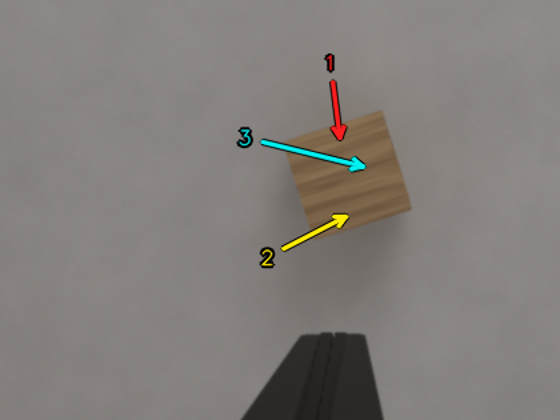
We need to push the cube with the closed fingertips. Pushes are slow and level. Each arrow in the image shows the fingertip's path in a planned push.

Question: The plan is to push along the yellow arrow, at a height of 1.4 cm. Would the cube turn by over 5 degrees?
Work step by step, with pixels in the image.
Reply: The push goes from (283, 248) to (345, 216).
In the image, it goes mostly right.
The center of mass is at (350, 170).
The push's line passes below the center of mass.
Pushing right, below the center of mass, turns it counterclockwise.
Answer: Yes.
